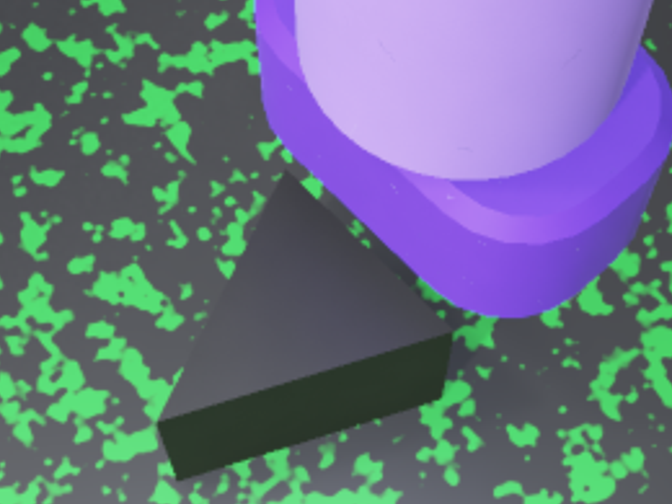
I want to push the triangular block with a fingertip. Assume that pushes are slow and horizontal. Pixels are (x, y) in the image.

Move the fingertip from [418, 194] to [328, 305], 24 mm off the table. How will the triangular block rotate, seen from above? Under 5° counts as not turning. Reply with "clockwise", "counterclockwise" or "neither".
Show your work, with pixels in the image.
In the image, it goes mostly down.
The center of mass is at [302, 341].
The push's line passes through the center of mass.
Pushing down, through the center of mass, slides it with almost no turn.
Answer: neither
